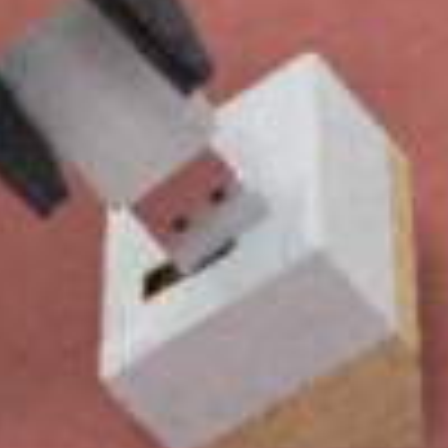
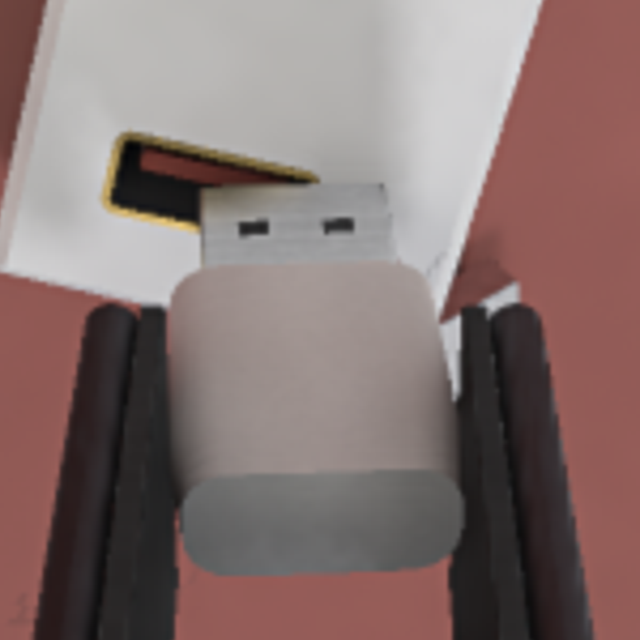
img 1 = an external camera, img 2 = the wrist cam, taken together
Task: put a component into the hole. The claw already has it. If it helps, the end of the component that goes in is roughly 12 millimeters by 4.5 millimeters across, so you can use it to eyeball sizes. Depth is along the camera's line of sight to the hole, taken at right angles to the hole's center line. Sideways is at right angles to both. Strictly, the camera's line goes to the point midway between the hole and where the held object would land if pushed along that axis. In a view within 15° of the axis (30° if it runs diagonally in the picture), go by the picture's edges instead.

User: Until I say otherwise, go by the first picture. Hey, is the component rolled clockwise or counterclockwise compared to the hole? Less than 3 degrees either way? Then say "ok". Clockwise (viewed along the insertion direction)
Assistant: counterclockwise
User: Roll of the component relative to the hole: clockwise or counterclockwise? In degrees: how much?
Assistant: 14 degrees counterclockwise
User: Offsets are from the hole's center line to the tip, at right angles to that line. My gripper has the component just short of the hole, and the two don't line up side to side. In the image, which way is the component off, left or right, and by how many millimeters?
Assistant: Right, 5.0 mm
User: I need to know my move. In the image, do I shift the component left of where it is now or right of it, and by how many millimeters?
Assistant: Left of it, 5.0 mm
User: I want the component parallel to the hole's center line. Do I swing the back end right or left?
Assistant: left
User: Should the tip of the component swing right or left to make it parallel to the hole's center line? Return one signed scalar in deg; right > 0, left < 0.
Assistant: 2
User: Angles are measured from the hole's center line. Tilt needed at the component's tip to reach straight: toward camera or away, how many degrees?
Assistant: Toward, 2°
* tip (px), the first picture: x=224, y=235
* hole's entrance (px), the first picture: x=187, y=262
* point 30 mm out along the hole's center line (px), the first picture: x=17, y=80
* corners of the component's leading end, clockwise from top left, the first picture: x=177, y=258, x=262, y=193, x=271, y=212, x=185, y=277
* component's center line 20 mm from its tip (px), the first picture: x=118, y=112
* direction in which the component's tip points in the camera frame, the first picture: [0.55, 0.56, 0.62]
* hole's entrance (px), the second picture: x=210, y=192
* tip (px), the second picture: x=291, y=213
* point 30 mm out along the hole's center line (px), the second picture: x=194, y=458
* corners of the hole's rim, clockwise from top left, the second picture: x=124, y=136, x=314, y=179, x=295, y=246, x=107, y=205
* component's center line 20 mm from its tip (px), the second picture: x=308, y=387
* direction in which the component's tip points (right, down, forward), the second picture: [-0.06, -0.31, 0.95]
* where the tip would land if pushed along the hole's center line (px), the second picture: x=291, y=210
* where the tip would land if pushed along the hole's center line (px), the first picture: x=226, y=238
